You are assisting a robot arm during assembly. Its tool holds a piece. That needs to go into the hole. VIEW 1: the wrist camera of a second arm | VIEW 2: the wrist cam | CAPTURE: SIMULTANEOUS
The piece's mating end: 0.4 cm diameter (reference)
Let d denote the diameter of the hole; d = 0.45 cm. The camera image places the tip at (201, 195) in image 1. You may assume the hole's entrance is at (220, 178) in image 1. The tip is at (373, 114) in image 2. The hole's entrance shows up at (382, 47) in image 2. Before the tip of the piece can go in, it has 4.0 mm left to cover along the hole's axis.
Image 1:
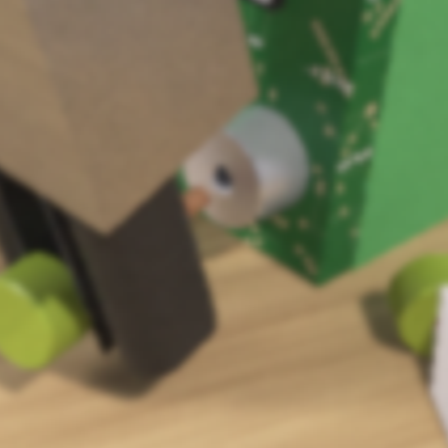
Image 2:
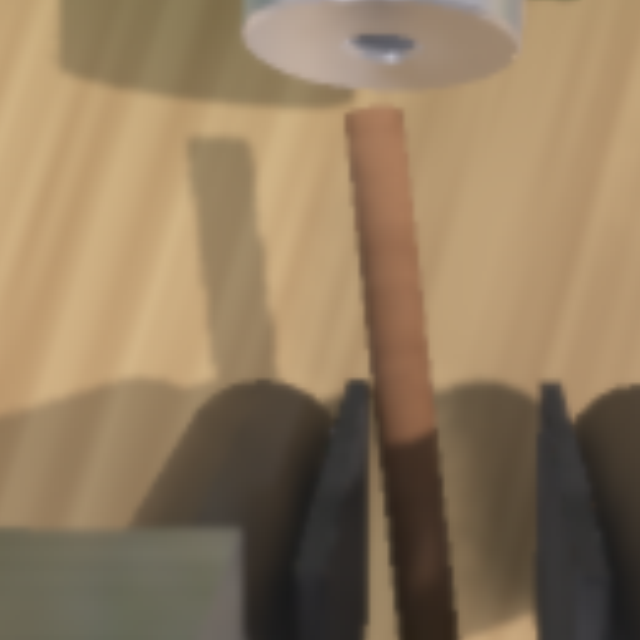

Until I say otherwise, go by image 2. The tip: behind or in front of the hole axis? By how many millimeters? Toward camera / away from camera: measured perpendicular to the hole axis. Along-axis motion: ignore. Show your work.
Image 2: tip at (373, 114), hole at (382, 47)
Image 1: tip at (201, 195), hole at (220, 178)
Let g be the gap along the axis, d the offset away from image 2's camera, and s the offset to the right in image 2
s ≈ -0.5 mm
In image 2 it looks 4.5 mm out along the axis: 0.94 g + 0.34 d = 4.5
In image 1 it looks 1.3 mm across the axis (down is positive): 0.7 d + 0.71 s = 1.3
Solving: g = 3.9 mm, d = 2.4 mm
=> 2.4 mm behind
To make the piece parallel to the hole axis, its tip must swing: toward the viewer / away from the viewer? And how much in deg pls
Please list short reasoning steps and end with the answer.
If it were straight, the piece would be seen about 72° from end-on
It's seen about 75° from end-on
Its rear end leans 75 - 72 = 3° away from the viewer, so its tip points toward the viewer
=> 3° away
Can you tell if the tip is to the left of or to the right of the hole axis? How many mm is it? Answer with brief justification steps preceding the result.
Tip at (373, 114), hole at (382, 47)
Gap along the axis ≈ 4.0 mm
Pushed straight in, it lands at (375, 59)
Its miss has a component of 7.3 px to the left
Scale that way ≈ 14.71 px/mm
Offset = 7.3 / 14.71 = 0.5 mm
=> 0.5 mm left
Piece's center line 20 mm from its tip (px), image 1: (127, 247)
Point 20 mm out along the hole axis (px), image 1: (136, 217)
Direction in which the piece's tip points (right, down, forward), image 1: [0.66, -0.38, 0.65]
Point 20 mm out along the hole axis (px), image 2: (373, 339)
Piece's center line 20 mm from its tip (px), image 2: (403, 404)
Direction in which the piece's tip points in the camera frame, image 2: [-0.11, -0.99, 0.12]
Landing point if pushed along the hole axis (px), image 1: (217, 188)
